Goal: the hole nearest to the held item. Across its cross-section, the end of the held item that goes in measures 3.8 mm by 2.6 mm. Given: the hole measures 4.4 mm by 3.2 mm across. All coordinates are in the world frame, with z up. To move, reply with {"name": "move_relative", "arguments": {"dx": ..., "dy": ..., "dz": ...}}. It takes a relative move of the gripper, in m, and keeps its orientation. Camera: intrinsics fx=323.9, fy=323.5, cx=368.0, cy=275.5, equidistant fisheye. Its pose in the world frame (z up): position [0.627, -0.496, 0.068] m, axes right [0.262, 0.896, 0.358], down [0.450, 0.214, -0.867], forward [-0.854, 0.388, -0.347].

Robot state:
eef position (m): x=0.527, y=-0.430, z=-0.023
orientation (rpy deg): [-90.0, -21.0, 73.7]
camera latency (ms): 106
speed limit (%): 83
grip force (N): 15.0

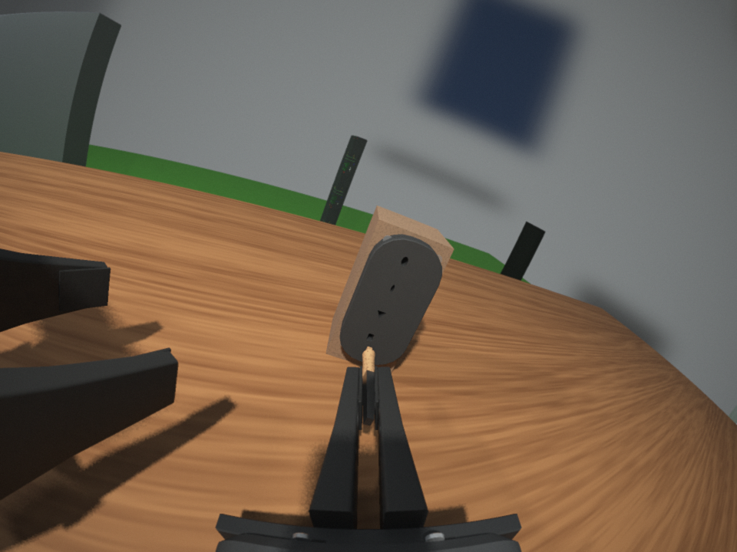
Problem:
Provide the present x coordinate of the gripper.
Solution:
0.527
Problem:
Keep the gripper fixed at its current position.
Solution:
{"name": "move_relative", "arguments": {"dx": 0.000, "dy": 0.000, "dz": 0.000}}
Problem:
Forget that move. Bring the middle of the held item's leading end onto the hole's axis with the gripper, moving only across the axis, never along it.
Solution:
{"name": "move_relative", "arguments": {"dx": 0.000, "dy": 0.001, "dz": 0.000}}
